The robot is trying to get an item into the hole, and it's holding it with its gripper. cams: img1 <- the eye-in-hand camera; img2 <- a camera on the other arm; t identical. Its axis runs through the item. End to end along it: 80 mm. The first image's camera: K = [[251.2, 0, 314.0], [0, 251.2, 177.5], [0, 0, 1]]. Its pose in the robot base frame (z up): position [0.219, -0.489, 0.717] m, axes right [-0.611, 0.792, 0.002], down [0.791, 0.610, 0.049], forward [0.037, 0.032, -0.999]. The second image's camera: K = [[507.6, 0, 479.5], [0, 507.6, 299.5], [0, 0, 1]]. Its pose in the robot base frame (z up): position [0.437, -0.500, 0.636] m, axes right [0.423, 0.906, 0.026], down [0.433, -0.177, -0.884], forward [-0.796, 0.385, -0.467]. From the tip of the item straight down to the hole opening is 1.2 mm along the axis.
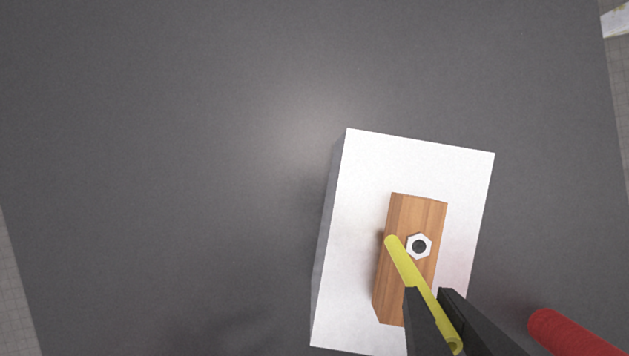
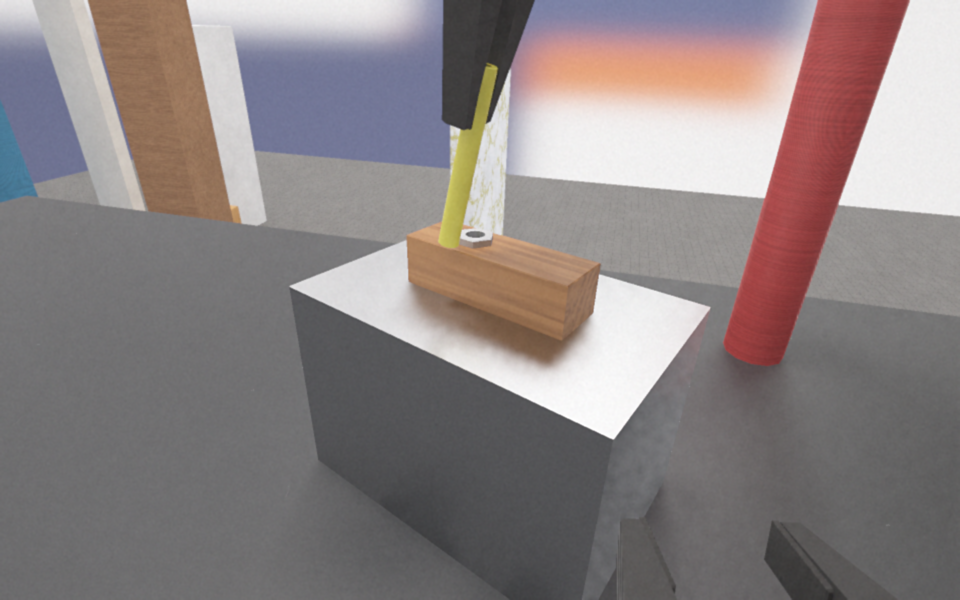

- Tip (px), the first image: (391, 241)
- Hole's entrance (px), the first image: (418, 246)
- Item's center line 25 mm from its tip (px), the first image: (403, 262)
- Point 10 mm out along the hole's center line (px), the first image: (425, 251)
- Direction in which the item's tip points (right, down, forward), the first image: [0.01, -0.27, 0.96]
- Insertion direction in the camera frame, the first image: [0.00, -0.05, 1.00]
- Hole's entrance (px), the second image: (475, 234)
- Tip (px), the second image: (448, 242)
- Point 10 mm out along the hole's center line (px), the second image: (475, 215)
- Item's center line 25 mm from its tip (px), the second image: (458, 194)
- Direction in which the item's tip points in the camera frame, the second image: [-0.21, 0.81, 0.55]
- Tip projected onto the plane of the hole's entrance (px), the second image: (448, 245)
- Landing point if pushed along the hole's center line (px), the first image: (391, 240)

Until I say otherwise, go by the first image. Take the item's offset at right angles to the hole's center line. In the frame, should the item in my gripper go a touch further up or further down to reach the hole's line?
down

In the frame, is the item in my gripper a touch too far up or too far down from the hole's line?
up

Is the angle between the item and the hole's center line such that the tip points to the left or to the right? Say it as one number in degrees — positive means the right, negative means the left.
0.8

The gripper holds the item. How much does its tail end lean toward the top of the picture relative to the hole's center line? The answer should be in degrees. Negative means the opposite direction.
-12.7

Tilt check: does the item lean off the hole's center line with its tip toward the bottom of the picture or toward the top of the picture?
Up

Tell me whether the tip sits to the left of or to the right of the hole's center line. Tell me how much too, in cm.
Left, 2.0 cm

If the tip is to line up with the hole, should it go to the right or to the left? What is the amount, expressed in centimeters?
Right, 2.0 cm

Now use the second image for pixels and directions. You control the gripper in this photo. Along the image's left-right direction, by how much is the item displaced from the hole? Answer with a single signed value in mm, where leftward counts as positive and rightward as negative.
+13 mm

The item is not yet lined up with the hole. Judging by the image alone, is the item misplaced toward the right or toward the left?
Toward the left
